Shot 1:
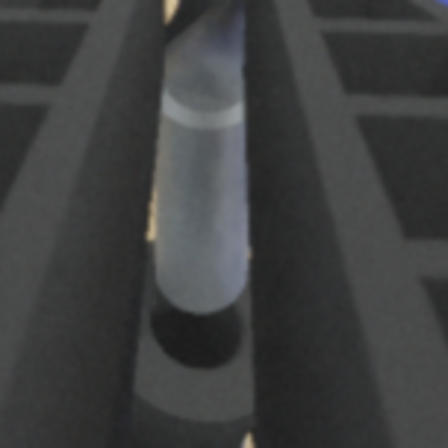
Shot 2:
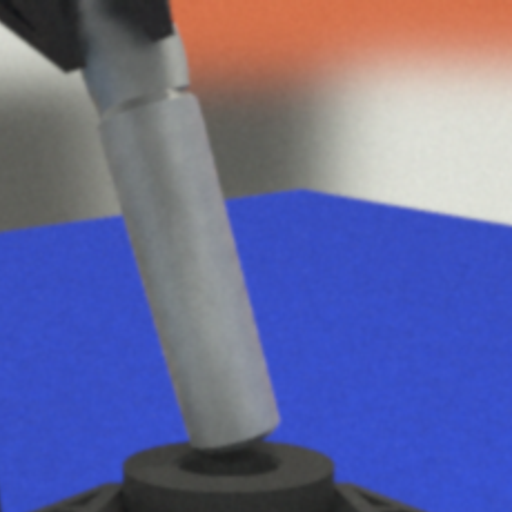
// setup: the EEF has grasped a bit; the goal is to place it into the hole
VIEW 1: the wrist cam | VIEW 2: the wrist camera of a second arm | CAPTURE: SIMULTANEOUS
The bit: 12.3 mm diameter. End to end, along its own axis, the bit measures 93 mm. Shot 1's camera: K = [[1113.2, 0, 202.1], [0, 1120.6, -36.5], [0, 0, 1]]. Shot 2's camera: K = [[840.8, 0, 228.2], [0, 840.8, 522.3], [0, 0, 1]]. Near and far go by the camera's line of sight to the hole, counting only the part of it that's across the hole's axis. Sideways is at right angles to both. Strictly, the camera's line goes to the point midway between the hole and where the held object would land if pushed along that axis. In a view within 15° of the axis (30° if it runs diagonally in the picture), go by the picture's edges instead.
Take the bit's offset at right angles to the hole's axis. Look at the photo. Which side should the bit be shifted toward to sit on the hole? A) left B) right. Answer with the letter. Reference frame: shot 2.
A

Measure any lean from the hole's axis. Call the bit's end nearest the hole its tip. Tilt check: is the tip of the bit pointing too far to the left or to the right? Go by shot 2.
right

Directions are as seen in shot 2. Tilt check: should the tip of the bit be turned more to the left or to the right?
left

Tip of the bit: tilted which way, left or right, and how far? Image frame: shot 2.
15° to the right

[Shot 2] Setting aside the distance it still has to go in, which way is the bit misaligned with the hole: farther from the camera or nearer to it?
Farther

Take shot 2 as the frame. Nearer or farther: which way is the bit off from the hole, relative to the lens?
Farther
